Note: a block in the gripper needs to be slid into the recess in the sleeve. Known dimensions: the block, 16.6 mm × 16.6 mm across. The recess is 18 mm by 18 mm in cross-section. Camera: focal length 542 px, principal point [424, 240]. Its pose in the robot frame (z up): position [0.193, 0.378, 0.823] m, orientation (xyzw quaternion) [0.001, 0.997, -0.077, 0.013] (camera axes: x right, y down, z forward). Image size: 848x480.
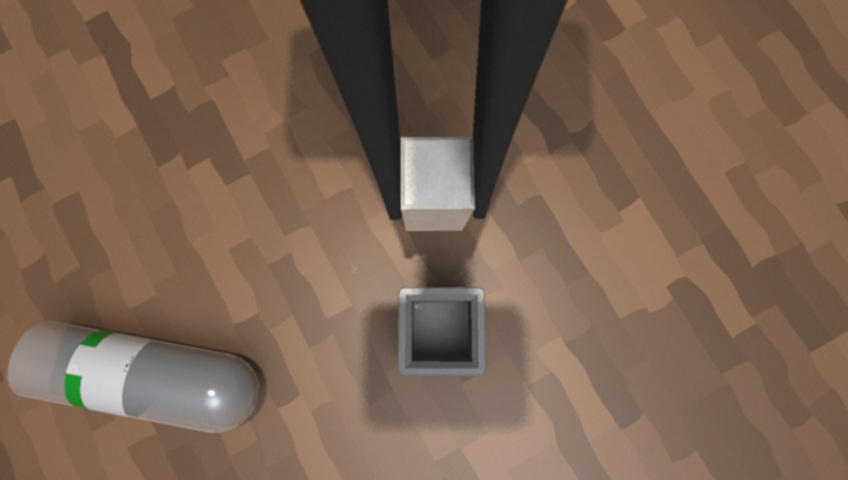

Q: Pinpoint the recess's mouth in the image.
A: [441, 331]
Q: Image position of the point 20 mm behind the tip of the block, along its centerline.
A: [435, 190]
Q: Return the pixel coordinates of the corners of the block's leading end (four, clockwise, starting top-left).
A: [409, 180], [457, 179], [458, 227], [409, 228]
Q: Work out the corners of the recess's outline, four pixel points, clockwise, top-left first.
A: [411, 300], [471, 300], [472, 362], [411, 362]
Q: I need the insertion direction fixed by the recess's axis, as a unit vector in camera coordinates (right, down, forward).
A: [0.03, 0.15, 0.99]
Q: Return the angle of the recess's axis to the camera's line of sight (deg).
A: 1
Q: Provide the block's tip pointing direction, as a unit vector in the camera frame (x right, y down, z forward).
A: [-0.01, 0.11, 0.99]
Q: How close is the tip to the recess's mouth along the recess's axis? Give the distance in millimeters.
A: Hard to tell when looking along the axis: roughly 0 to 11 mm. A look from the side would settle it.
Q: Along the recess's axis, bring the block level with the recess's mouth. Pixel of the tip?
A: [433, 205]
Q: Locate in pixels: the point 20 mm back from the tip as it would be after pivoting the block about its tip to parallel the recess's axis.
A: [432, 187]
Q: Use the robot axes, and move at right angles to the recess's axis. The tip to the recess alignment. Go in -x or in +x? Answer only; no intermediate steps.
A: -x
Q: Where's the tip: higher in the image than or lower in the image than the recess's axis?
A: higher
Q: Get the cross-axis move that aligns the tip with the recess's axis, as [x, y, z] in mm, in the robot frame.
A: [-2.3, 37.8, 0.0]
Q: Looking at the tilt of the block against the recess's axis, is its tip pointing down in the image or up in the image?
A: up
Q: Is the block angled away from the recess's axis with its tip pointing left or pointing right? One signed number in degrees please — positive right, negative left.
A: -2
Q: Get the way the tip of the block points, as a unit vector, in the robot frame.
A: [0.03, -0.04, -1.00]
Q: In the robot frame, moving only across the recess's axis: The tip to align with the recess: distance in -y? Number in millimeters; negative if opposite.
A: -37.8
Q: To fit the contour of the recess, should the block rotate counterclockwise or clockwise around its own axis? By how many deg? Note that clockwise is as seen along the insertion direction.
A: 1 deg clockwise
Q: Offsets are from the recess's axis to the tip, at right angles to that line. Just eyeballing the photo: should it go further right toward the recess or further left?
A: It should go further right.
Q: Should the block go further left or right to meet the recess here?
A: right
